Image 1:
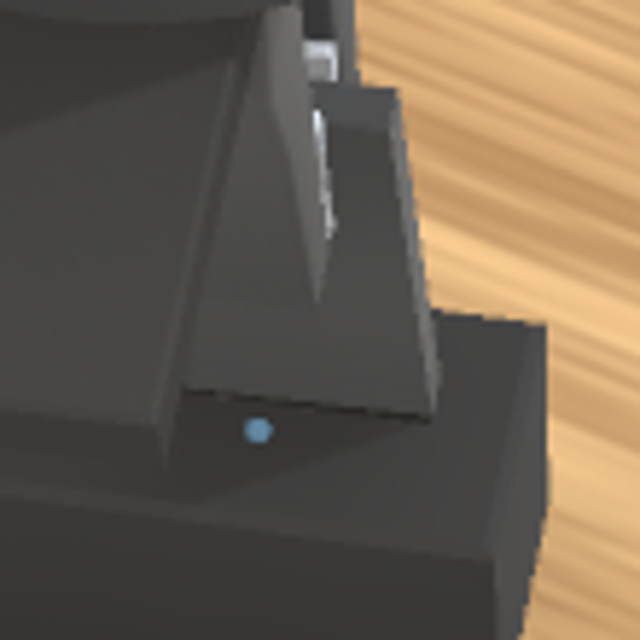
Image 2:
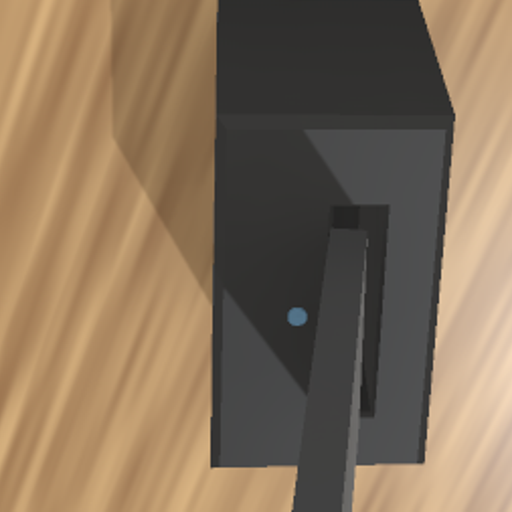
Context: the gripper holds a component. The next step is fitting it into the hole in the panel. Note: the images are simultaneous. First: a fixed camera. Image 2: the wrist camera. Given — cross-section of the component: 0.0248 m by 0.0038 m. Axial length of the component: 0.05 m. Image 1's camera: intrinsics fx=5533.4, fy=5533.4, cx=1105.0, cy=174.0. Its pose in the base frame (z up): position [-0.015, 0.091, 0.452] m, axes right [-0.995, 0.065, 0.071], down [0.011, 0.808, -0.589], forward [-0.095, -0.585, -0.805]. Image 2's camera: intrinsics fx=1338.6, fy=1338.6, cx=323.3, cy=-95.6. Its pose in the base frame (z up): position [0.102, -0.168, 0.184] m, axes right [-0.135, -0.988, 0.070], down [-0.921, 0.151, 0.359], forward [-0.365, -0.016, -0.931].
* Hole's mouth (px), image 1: (273, 373)
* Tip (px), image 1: (287, 379)
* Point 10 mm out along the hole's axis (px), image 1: (266, 304)
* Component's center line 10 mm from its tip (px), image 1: (276, 326)
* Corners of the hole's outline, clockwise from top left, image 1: (122, 325), (436, 368), (424, 420), (108, 378)
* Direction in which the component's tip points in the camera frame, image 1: [-0.04, 0.46, 0.89]
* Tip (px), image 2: (345, 329)
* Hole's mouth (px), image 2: (353, 314)
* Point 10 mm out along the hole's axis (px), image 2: (362, 380)
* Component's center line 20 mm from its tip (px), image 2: (330, 470)
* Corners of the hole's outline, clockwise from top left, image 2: (333, 207), (385, 207), (371, 414), (322, 415)
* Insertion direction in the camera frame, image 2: [-0.07, -0.36, 0.93]
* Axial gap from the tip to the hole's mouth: 1 mm
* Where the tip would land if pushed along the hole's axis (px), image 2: (344, 325)
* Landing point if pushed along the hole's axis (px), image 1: (287, 383)
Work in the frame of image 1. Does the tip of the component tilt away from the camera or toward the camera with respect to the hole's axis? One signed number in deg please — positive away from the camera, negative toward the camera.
8
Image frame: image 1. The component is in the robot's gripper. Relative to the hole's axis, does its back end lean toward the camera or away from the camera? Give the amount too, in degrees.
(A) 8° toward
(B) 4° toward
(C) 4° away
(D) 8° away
A
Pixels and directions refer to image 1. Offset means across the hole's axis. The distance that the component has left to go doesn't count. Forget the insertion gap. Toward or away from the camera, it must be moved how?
Away from the camera
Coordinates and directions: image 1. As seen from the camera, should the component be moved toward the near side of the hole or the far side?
far
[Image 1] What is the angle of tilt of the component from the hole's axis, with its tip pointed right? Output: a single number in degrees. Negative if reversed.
3
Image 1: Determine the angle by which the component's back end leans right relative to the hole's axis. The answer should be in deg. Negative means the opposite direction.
-3
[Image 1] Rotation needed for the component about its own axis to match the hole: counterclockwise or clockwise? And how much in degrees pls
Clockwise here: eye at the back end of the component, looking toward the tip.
Clockwise, 1°
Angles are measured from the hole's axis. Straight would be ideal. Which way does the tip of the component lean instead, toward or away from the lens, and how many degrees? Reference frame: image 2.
Away from the lens, 2°
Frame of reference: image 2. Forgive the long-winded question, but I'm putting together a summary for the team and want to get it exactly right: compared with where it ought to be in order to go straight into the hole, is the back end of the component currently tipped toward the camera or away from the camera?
Toward
